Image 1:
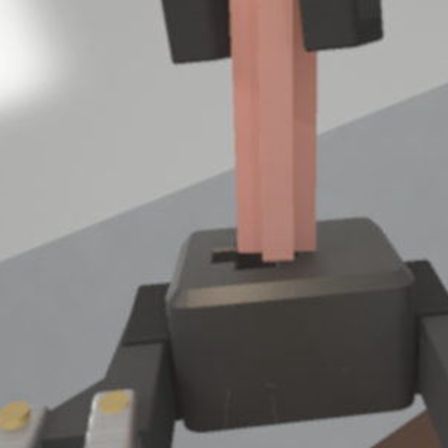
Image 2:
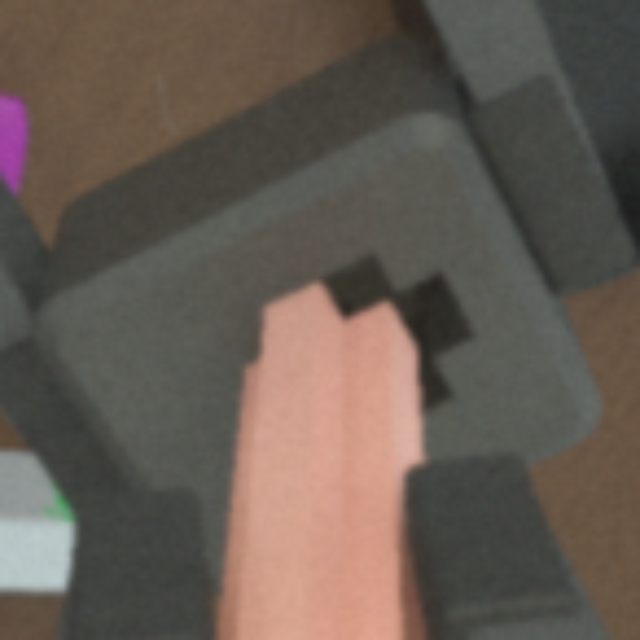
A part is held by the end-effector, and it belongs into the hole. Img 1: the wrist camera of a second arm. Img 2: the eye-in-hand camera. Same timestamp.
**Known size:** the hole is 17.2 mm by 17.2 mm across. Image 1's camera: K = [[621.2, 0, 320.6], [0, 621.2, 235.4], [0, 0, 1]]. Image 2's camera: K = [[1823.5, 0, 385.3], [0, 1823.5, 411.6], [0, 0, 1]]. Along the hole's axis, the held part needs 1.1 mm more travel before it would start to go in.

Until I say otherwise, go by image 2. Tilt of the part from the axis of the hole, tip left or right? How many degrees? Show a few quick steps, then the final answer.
Tip at (330, 355)
30 mm back along its center line: (326, 530)
If it were straight, that would be at (348, 520)
The difference has a component of 22.2 px left
At about 12.41 px/mm, that's 22.2 / 12.41 = 1.8 mm
Its rear end leans asin(1.8 / 30) = 3° that way, so its tip points right
So: 3 degrees right

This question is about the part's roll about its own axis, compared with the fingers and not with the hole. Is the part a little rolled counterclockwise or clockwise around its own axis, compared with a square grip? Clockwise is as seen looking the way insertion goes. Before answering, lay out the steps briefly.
Across its tip, its midline runs from (265, 386) to (397, 325)
Square in the fingers, that would run from (256, 359) to (405, 352)
So it's rolled about 24° counterclockwise
So: Counterclockwise

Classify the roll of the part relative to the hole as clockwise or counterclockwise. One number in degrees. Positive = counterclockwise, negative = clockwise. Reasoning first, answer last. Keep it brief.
Across its tip, its midline runs from (265, 386) to (397, 325)
Matched to the hole, that would run from (265, 386) to (397, 325)
So it's rolled about 0°
So: 0

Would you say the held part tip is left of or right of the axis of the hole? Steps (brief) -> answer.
Tip at (330, 355), hole at (377, 347)
Gap along the axis ≈ 1.1 mm
Pushed straight in, it lands at (330, 351)
Its miss has a component of 47.5 px left
Scale that way ≈ 10.47 px/mm
Offset = 47.5 / 10.47 = 4.5 mm
So: Left
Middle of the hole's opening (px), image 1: (255, 252)
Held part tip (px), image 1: (276, 249)
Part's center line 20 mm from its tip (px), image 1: (275, 149)
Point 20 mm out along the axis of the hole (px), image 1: (246, 154)
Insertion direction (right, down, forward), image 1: [0.05, 0.95, 0.32]
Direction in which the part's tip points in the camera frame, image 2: [-0.02, -0.50, 0.87]
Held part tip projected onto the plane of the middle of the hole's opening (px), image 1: (276, 254)
